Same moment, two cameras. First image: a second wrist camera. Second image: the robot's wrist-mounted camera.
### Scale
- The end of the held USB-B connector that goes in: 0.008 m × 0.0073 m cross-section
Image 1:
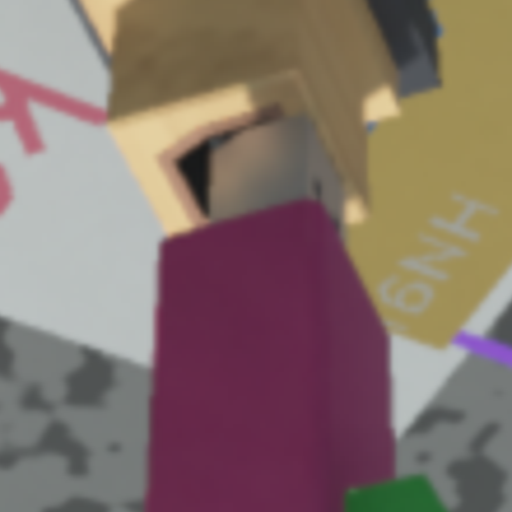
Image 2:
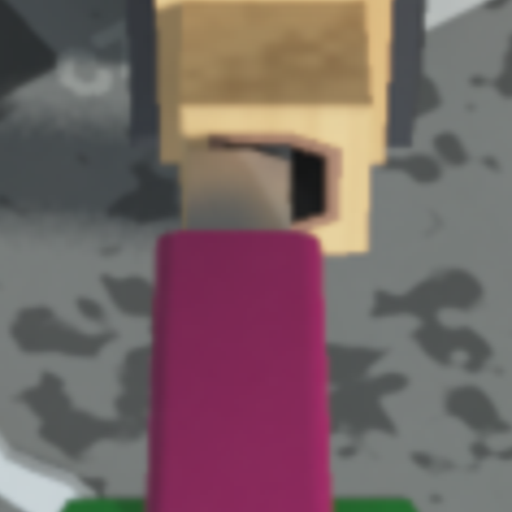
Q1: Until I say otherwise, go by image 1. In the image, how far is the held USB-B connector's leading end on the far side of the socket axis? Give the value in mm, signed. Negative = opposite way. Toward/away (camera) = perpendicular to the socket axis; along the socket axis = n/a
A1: -1.1
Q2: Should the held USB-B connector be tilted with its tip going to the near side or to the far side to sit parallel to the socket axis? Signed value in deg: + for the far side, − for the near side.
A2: 0
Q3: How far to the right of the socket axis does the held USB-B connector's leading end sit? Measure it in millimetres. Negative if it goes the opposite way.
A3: 2.5
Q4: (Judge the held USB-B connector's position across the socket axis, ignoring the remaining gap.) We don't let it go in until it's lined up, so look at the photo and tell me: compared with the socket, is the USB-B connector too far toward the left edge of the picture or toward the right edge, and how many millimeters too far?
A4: Toward the right edge, 2.5 mm
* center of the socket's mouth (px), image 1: x=239, y=175
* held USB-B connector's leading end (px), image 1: x=276, y=165
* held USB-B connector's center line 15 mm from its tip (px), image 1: x=275, y=321
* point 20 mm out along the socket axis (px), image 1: x=236, y=387
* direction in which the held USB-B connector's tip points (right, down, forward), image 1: [0.00, -0.62, 0.79]
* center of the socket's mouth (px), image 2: x=275, y=185
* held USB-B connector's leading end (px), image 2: x=238, y=187
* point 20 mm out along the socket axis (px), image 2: x=278, y=383
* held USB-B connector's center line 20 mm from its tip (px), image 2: x=238, y=386
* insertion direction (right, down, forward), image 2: [0.00, -0.62, 0.79]
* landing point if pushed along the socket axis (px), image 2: x=238, y=186
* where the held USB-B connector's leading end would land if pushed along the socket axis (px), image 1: x=276, y=164
